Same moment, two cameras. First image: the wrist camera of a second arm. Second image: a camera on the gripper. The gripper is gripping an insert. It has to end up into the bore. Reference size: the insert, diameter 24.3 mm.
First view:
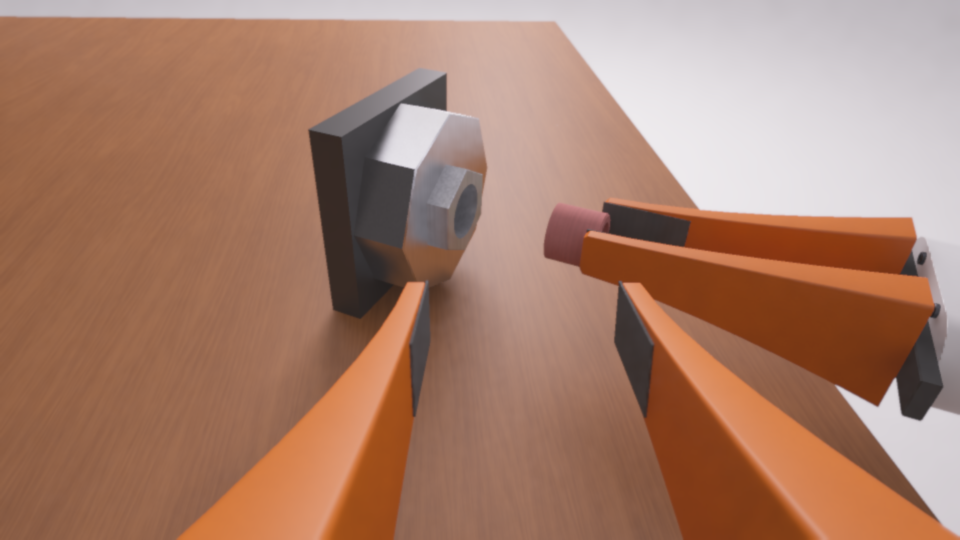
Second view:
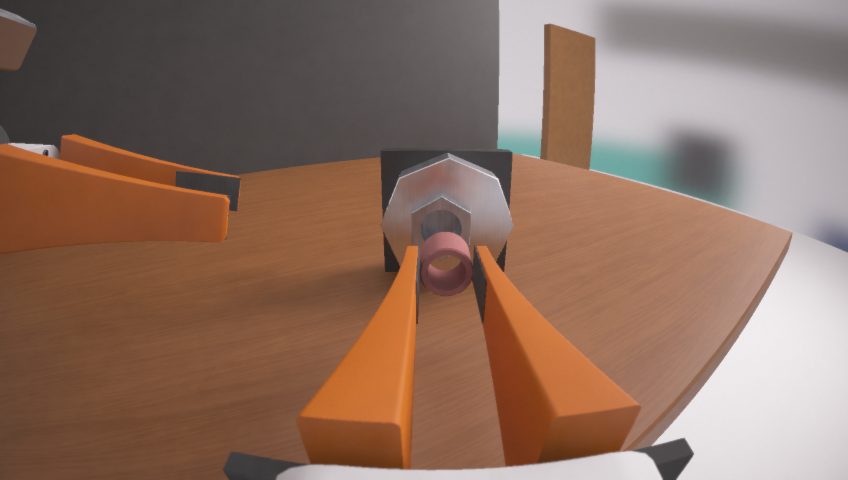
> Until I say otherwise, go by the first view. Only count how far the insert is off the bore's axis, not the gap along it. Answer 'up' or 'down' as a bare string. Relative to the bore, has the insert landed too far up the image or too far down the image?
up
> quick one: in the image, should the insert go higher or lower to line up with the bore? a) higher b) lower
b
